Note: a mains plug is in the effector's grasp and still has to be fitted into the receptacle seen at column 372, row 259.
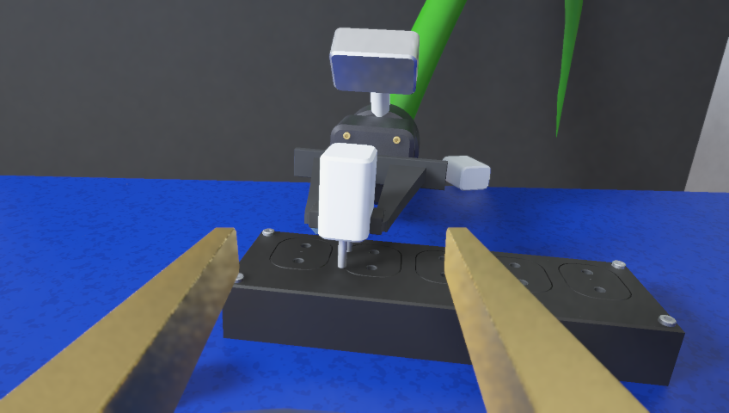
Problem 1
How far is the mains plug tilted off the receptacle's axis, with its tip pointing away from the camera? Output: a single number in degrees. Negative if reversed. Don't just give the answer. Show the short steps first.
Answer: Tip at (345,258)
50 mm back along its center line: (349,165)
If it were straight, that would be at (349,165)
The difference has a component of 0.2 px farther from the camera
At about 0.55 px/mm, that's 0.2 / 0.55 = 0.4 mm
Its top leans asin(0.4 / 50) = 0° that way
=> 0
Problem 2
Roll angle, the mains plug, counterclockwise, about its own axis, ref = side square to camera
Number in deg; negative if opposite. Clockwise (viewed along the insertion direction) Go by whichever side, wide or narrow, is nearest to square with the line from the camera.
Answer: -8
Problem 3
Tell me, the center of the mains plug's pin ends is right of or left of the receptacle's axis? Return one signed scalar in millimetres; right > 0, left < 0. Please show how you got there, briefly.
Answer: Tip at (345,258), receptacle at (372,259)
Gap along the axis ≈ 1.5 mm
Pushed straight in, it lands at (344,261)
Its miss has a component of 27.7 px left
Scale that way ≈ 1.91 px/mm
Offset = 27.7 / 1.91 = 14.5 mm
=> -14.5
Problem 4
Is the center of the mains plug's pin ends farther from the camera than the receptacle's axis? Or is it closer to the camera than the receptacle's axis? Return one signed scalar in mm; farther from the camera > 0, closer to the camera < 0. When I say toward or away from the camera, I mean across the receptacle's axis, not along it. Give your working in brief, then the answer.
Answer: Tip at (345,258), receptacle at (372,259)
Gap along the axis ≈ 1.5 mm
Pushed straight in, it lands at (344,261)
Its miss has a component of 3.6 px closer to the camera
Scale that way ≈ 0.85 px/mm
Offset = 3.6 / 0.85 = 4.2 mm
=> -4.2
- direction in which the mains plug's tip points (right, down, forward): [-0.06, 0.94, 0.33]
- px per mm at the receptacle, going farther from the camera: 0.8
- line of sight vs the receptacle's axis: 64°
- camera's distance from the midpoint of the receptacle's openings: 26.6 cm
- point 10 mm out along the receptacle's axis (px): (373,242)
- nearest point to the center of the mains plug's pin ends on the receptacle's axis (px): (372,256)
